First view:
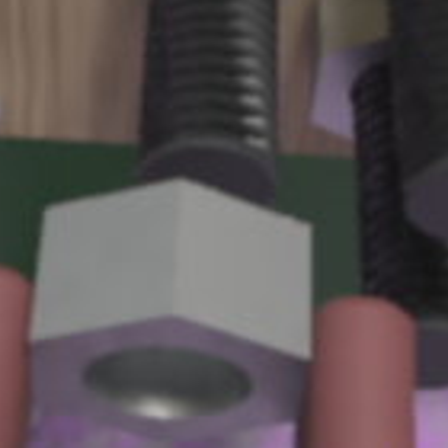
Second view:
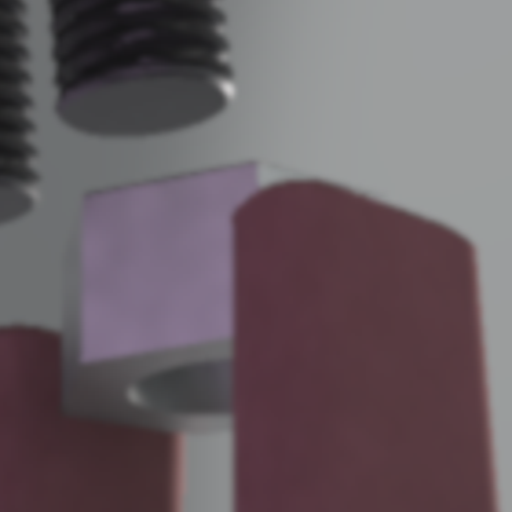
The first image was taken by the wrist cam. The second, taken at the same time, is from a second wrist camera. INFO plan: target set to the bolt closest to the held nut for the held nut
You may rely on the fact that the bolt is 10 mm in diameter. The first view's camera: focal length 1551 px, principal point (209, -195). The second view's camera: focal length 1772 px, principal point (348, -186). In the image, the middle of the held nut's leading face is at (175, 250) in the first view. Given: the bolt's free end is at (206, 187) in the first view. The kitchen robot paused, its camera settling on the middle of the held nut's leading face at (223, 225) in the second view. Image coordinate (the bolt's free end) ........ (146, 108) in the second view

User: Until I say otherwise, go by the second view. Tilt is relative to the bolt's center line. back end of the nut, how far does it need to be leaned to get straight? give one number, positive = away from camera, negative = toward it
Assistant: +4°
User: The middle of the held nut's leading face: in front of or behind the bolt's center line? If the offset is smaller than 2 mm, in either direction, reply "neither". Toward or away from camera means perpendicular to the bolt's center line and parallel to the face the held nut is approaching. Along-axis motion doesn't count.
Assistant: neither
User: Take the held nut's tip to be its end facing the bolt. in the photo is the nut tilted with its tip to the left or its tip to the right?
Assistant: right
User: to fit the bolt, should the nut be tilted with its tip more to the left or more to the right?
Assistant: left
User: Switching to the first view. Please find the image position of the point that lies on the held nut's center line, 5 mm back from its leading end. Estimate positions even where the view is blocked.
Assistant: (170, 326)
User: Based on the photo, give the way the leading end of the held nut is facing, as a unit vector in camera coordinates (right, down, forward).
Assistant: [0.04, -0.73, 0.68]
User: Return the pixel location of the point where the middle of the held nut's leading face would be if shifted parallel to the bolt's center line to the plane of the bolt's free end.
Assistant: (180, 160)
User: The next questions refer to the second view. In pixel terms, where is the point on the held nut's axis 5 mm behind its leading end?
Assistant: (227, 318)
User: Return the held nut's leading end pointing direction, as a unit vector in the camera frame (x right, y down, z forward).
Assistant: [-0.08, -0.84, 0.54]
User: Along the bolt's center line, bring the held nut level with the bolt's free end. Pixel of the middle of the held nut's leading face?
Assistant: (209, 103)
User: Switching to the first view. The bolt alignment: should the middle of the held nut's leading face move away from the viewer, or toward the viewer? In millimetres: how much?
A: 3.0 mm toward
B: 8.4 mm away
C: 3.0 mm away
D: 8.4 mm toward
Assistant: C
